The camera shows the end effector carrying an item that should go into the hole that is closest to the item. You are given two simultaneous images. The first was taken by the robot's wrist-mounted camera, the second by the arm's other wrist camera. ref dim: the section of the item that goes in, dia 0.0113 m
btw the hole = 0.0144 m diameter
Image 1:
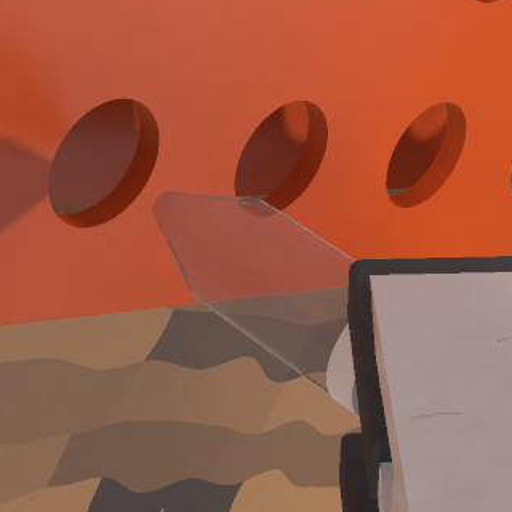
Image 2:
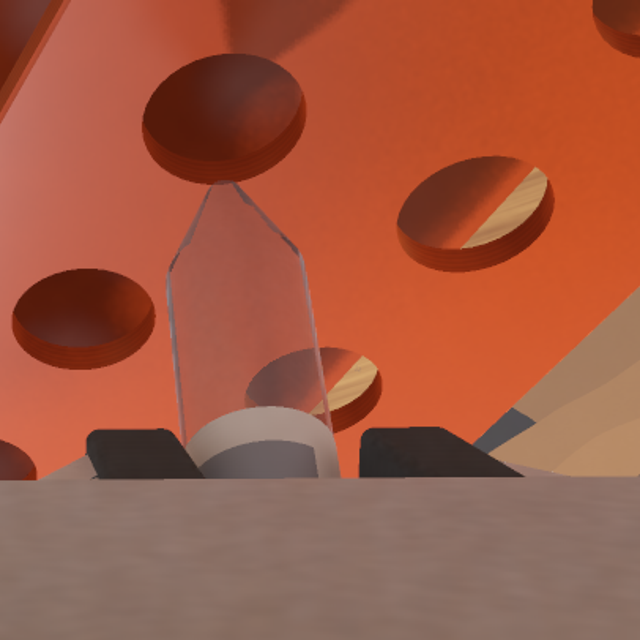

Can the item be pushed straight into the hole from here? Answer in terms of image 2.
Yes. It's lined up and straight, so push it straight in.
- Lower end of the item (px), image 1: (163, 204)
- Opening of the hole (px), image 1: (104, 164)
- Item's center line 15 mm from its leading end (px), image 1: (266, 275)
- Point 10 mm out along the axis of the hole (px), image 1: (168, 207)
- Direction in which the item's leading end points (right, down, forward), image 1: [-0.66, -0.49, 0.57]
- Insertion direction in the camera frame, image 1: [-0.66, -0.49, 0.57]
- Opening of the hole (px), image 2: (223, 121)
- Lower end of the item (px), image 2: (223, 192)
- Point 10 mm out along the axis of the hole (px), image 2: (234, 200)
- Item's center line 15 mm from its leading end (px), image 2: (240, 321)
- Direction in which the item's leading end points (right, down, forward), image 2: [-0.01, -0.81, 0.58]
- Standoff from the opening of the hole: 8.4 mm
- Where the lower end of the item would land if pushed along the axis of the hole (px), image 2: (215, 127)
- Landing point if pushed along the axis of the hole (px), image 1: (109, 167)
